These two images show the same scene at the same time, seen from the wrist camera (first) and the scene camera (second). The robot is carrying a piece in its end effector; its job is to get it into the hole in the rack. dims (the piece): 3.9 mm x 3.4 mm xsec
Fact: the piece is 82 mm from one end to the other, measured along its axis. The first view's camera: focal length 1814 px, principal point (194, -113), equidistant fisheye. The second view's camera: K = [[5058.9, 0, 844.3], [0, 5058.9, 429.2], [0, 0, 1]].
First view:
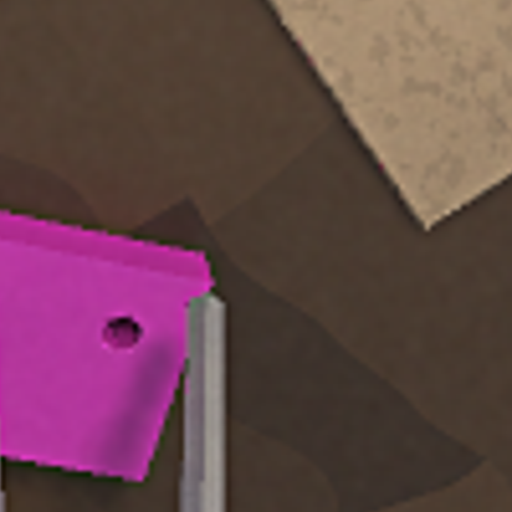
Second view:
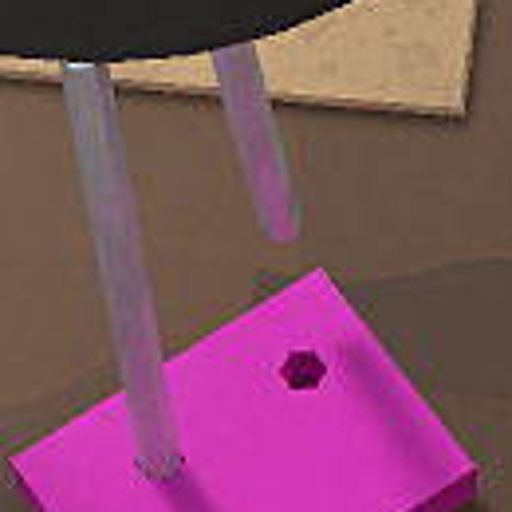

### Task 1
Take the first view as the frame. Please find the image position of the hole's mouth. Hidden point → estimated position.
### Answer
(122, 334)
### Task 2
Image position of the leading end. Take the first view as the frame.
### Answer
(205, 307)
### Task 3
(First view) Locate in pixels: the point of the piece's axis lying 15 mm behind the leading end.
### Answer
(203, 402)
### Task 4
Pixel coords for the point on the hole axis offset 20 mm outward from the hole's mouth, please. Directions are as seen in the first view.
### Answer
(142, 443)
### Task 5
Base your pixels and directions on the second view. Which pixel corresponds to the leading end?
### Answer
(281, 223)
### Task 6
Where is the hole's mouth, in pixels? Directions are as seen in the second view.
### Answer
(303, 369)
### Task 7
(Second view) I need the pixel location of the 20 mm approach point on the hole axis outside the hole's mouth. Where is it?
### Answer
(291, 272)
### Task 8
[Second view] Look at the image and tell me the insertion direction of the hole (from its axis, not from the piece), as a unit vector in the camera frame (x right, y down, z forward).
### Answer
[-0.04, 0.43, 0.90]
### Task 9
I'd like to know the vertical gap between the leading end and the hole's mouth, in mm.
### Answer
9.1
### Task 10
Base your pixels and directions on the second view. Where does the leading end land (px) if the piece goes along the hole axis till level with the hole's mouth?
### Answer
(286, 268)
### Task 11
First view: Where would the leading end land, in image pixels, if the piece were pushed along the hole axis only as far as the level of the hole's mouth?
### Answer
(193, 263)
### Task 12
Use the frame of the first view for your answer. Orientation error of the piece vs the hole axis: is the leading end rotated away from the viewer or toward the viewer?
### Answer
toward
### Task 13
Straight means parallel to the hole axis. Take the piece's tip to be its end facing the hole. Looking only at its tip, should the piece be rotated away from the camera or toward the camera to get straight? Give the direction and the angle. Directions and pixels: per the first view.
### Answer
Away from the camera, 2.9°
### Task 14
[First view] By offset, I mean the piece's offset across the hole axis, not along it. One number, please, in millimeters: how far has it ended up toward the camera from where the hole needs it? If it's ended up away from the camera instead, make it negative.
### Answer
+6.6 mm
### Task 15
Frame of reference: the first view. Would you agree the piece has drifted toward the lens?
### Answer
Yes
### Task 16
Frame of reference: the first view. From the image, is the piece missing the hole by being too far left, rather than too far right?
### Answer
No
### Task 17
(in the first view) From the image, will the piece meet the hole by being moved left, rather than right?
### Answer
Yes
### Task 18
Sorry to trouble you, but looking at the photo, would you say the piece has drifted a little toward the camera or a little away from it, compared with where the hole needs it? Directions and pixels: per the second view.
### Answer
away
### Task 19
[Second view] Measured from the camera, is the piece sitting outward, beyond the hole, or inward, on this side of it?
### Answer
Outward
